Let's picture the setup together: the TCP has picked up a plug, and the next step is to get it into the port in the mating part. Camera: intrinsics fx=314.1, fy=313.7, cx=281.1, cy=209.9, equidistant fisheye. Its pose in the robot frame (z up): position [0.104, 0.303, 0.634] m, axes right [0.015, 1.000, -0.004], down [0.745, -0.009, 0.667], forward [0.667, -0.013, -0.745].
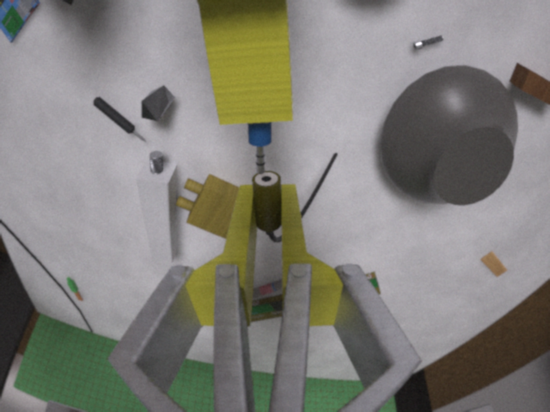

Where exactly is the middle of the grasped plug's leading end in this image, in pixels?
(260, 172)
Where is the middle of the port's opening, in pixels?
(266, 178)
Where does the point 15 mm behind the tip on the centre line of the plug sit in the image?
(260, 138)
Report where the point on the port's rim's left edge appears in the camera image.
(261, 179)
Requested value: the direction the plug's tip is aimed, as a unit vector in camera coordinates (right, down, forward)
[-0.02, 0.75, 0.66]
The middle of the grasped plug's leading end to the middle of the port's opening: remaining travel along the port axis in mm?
2 mm
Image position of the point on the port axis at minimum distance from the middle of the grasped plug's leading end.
(266, 175)
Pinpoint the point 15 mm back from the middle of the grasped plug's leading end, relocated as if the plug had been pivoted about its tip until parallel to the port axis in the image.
(258, 138)
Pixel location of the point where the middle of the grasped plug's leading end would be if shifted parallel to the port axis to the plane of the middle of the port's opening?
(260, 176)
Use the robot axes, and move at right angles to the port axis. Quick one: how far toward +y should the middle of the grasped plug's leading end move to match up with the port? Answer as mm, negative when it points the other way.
+2
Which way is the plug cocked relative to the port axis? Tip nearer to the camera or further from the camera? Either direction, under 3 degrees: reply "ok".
ok
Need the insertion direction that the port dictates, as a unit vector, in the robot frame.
[1.00, 0.00, 0.00]
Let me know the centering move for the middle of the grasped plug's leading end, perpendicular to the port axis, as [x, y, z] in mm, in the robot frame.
[0.0, 2.2, 2.0]
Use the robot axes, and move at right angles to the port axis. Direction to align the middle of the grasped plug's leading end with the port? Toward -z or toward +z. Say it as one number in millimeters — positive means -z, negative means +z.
-2
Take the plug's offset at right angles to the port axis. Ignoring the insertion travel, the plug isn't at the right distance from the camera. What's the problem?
It's too far from the camera.
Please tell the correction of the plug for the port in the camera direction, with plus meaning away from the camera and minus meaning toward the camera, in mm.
-2 mm
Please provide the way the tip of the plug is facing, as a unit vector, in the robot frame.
[1.00, -0.04, 0.01]
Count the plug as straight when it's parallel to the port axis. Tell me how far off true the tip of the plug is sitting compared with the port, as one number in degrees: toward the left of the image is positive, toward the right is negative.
2°
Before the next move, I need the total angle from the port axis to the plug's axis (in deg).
2 degrees
